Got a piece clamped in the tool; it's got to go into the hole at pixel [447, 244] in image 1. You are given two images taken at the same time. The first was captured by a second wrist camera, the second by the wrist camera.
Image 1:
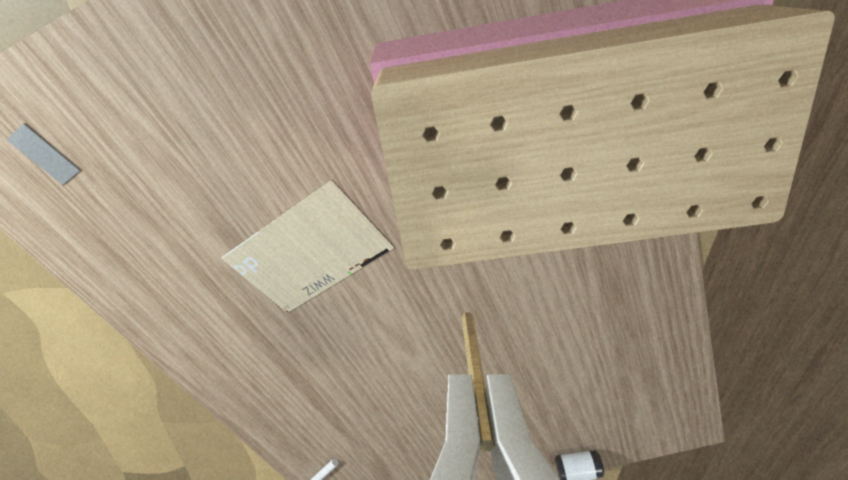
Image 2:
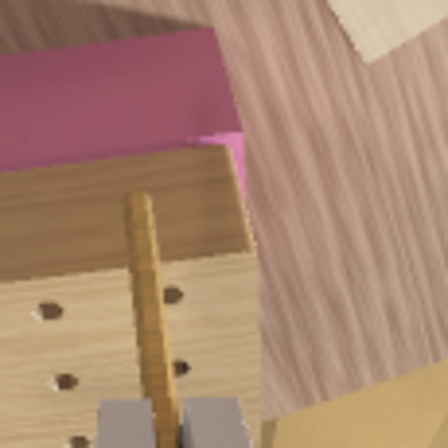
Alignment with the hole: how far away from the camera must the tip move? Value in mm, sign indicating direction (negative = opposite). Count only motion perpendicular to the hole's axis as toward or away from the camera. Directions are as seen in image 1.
-31

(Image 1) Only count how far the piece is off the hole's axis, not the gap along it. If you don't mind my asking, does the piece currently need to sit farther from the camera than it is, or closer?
closer

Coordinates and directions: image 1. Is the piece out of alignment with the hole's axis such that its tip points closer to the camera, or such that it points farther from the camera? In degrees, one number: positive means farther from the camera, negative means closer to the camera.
7.4

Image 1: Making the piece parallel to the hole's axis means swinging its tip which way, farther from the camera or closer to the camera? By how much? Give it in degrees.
closer, 7.4 deg
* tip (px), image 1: (467, 316)
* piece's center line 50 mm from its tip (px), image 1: (480, 406)
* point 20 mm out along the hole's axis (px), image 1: (450, 274)
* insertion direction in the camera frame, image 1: [0.01, -0.49, 0.87]
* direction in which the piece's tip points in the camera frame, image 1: [0.02, -0.38, 0.93]
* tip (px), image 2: (135, 197)
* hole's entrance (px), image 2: (168, 297)
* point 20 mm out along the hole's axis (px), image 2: (180, 378)
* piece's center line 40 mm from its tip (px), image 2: (160, 407)
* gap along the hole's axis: 6 mm
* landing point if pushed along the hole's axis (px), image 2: (132, 174)
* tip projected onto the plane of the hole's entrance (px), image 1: (466, 307)

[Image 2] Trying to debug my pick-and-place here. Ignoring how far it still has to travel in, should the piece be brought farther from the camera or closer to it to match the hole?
Farther

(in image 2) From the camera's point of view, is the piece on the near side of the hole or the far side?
The near side.
